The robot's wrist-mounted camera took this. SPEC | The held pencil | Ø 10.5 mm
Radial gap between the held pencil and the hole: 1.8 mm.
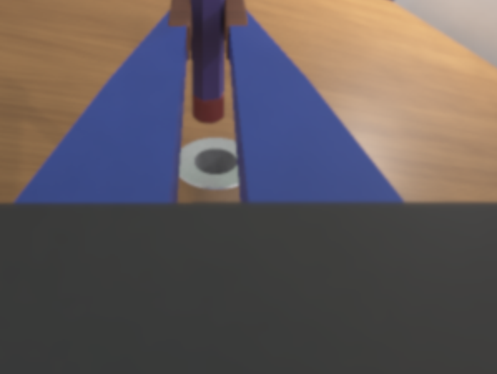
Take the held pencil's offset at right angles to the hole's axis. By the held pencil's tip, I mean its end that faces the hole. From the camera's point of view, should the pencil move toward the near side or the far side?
Toward the near side.

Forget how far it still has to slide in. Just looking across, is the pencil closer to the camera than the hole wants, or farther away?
farther away

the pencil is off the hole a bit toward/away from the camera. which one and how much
away, 3 mm

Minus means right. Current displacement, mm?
2 mm
